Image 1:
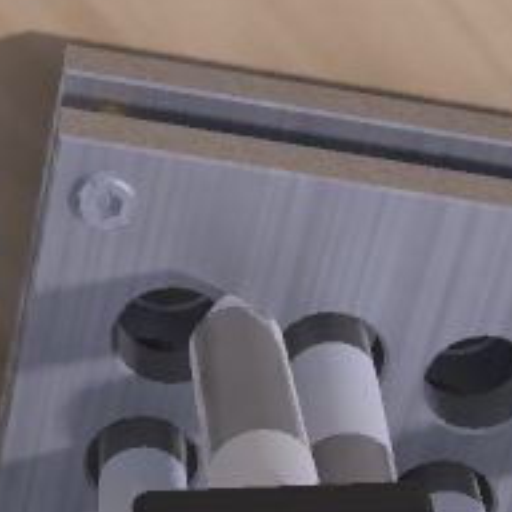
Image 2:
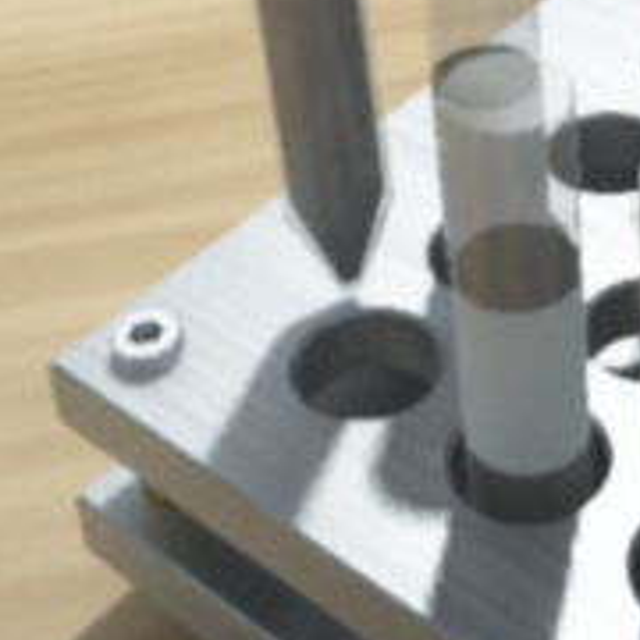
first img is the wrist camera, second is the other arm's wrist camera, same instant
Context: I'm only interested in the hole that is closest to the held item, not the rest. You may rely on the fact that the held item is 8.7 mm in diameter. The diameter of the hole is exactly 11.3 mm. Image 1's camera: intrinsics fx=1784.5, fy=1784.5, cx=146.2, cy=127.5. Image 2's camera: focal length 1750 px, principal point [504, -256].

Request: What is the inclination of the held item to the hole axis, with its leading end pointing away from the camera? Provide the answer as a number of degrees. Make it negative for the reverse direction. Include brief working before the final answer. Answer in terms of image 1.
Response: If it were straight, the held item would be seen about 34° from end-on
It's seen about 30° from end-on
Its back end leans 34 - 30 = 4° toward the camera, so its leading end points away from the camera
So: 4

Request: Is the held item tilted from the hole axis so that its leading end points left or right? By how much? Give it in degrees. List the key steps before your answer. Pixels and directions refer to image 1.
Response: Leading end at [228, 305]
20 mm back along its center line: [250, 420]
If it were straight, that would be at [239, 434]
The difference has a component of 11.5 px right
At about 11.7 px/mm, that's 11.5 / 11.7 = 1.0 mm
Its back end leans asin(1.0 / 20) = 3° that way, so its leading end points left
So: 3 degrees left

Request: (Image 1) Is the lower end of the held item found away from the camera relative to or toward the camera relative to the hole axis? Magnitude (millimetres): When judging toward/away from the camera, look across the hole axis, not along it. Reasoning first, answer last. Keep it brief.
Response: Image 1: leading end at [228, 305], hole at [172, 339]
Image 2: leading end at [350, 284], hole at [368, 361]
Let g be the gap along the axis, d the offset away from image 1's camera, and s the offset to the right in image 1
s ≈ 5.6 mm
In image 1 it looks -3.0 mm out along the axis: 0.57 g + 0.82 d - 0.02 s = -3.0
In image 2 it looks 5.9 mm out along the axis: 0.73 g - 0.37 d + 0.57 s = 5.9
Solving: g = 1.4 mm, d = -4.5 mm
So: 4.5 mm toward
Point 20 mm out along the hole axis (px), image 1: [177, 469]
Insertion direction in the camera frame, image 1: [-0.01, -0.47, 0.88]
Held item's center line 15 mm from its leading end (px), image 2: [326, 120]
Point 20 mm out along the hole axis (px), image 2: [344, 145]
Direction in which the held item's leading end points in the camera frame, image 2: [0.10, 0.94, 0.34]
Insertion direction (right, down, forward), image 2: [0.05, 0.91, 0.41]
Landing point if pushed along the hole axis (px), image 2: [352, 298]
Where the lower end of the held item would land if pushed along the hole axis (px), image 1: [227, 297]
